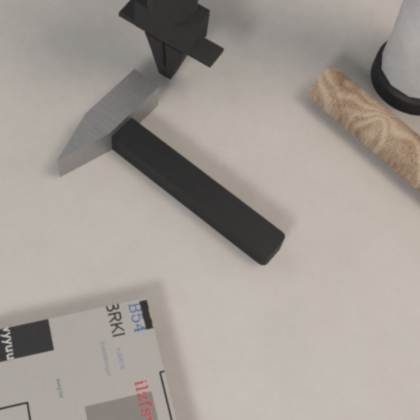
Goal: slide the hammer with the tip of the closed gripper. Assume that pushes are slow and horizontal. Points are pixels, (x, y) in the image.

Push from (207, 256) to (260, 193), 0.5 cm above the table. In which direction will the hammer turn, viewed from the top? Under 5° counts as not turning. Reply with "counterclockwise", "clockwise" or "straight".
counterclockwise
